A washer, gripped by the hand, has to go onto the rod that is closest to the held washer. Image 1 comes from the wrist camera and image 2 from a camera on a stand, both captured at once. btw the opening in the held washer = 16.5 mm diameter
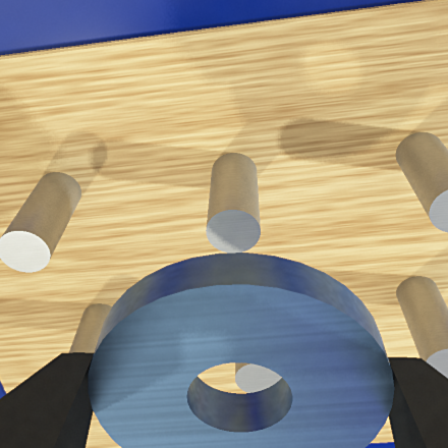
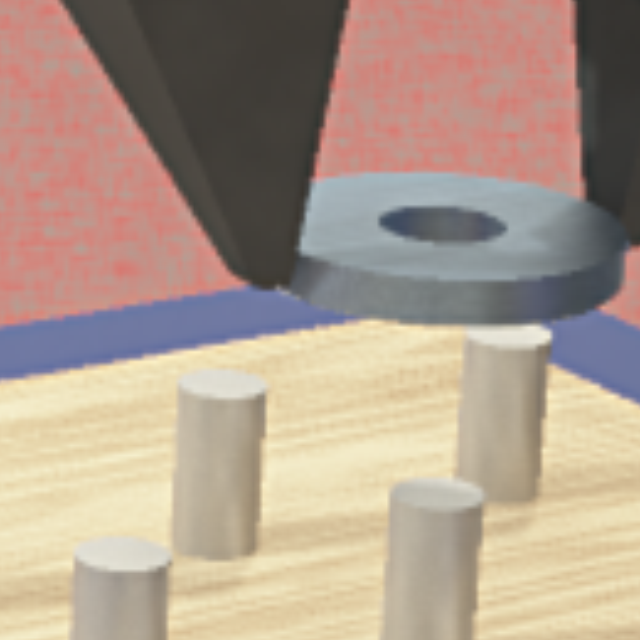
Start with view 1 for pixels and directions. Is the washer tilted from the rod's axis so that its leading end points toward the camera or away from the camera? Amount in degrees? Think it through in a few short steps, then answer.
If it were straight, the washer would be seen about 54° from end-on
It's seen about 54° from end-on
Its tail end leans 54 - 54 = 0°
Answer: 0°

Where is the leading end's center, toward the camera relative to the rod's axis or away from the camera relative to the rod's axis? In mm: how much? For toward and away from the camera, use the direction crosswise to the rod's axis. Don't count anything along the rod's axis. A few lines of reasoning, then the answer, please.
View 1: leading end at [239, 361], rod at [233, 232]
View 2: leading end at [439, 271], rod at [437, 493]
Let g be the gap along the axis, d the offset away from view 1's camera, and s the offset to the right in view 1
s ≈ 1.4 mm
In view 1 it looks 20.7 mm out along the axis: 0.65 g + 0.76 d - 0.01 s = 20.7
In view 2 it looks 28.6 mm out along the axis: 0.94 g + 0.29 d - 0.17 s = 28.6
Solving: g = 30.3 mm, d = 1.4 mm
Answer: away, 1.4 mm

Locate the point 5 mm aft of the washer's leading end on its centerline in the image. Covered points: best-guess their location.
[239, 390]

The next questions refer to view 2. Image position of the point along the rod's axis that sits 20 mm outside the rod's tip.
[448, 348]

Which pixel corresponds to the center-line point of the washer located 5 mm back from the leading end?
[441, 234]

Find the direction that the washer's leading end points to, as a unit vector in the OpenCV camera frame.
[-0.03, 0.92, 0.38]

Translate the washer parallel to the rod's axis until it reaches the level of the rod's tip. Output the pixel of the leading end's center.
[423, 491]

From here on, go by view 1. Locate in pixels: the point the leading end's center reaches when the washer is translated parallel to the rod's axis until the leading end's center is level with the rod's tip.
[239, 236]

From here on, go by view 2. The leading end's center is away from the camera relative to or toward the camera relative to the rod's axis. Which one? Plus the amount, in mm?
away, 0.5 mm
